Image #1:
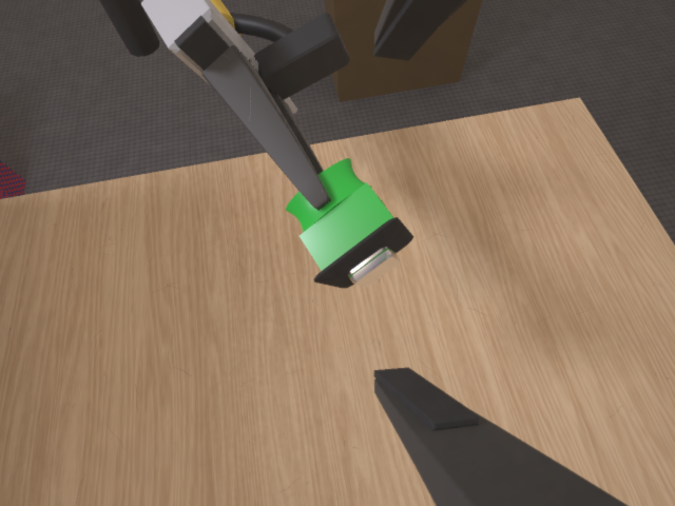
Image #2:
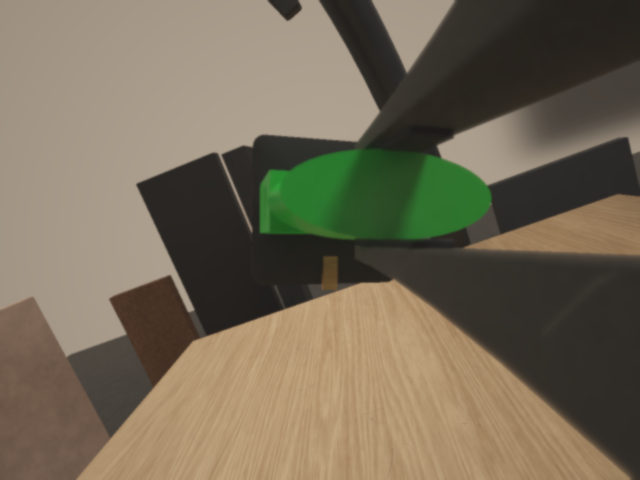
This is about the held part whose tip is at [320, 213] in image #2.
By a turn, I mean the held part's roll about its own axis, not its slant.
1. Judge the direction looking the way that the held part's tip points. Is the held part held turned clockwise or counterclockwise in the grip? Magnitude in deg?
0°
